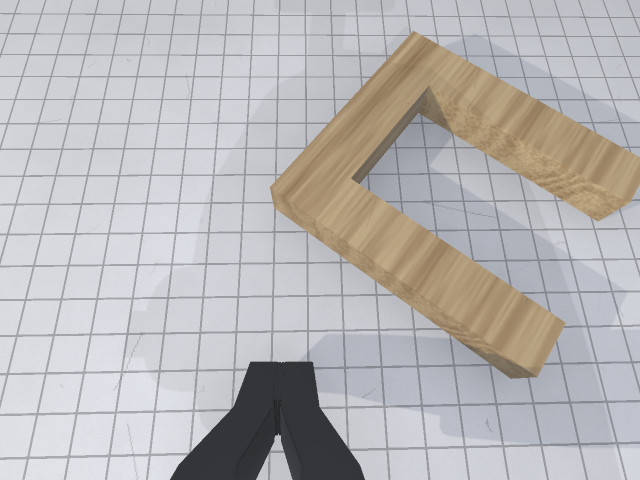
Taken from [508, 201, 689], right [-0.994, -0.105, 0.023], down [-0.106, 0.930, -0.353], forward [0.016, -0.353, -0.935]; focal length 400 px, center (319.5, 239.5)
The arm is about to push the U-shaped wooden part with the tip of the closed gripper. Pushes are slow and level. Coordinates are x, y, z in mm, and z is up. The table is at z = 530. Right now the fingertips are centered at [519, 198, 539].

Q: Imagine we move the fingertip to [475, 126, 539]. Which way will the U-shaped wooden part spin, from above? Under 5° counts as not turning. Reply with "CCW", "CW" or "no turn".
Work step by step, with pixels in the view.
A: The push goes from [281, 379] to [410, 207].
In the view, it goes mostly up.
The center of mass is at [437, 174].
The push's line passes through the center of mass.
Pushing up, through the center of mass, slides it with almost no turn.
Answer: no turn
